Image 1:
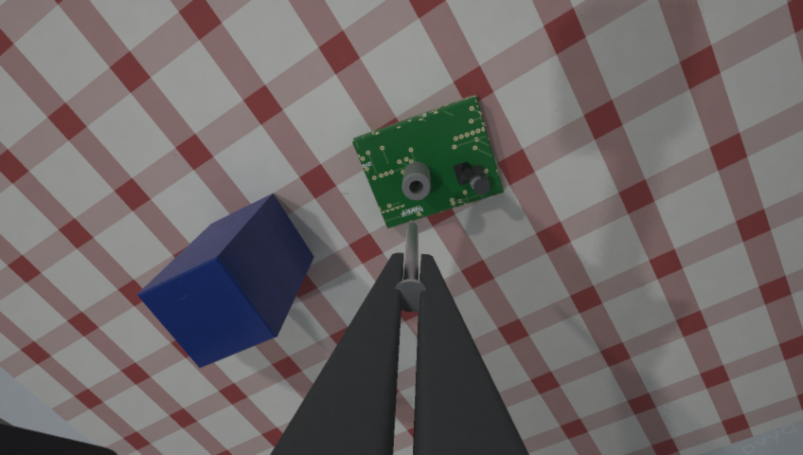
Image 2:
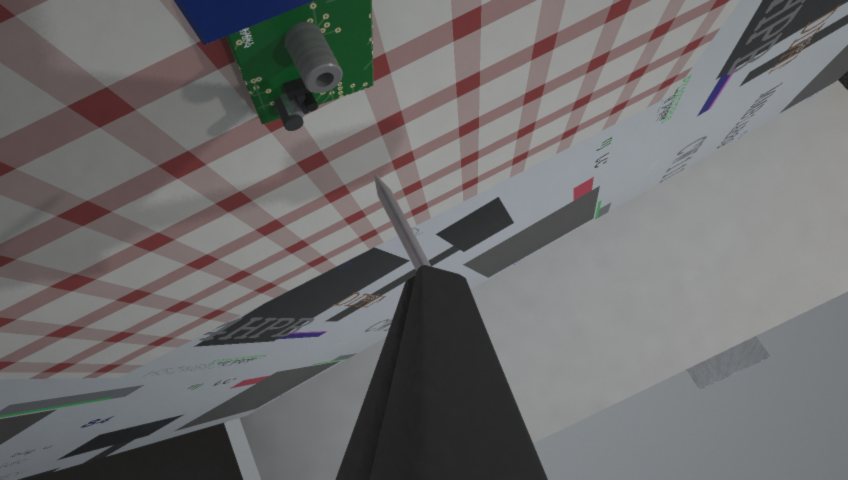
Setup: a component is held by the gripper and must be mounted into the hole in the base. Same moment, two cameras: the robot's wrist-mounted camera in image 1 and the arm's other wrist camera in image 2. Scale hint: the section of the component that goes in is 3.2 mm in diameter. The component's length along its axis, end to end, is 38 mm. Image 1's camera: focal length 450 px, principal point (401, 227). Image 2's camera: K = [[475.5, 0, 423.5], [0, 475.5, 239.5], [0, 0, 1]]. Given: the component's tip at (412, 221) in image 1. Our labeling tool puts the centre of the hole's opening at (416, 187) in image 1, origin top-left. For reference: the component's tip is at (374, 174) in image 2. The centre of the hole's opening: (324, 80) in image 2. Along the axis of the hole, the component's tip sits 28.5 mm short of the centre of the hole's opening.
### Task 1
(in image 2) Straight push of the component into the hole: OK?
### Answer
Yes. It's lined up and straight, so push it straight in.
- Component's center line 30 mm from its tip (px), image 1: (411, 277)
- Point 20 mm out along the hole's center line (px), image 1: (415, 210)
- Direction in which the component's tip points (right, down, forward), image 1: [0.03, -0.40, 0.91]
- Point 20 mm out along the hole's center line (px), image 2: (358, 146)
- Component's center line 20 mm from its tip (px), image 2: (415, 252)
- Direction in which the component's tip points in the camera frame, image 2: [-0.45, -0.85, 0.27]
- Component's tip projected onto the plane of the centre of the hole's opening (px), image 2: (325, 78)
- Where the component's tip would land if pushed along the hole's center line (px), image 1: (414, 187)
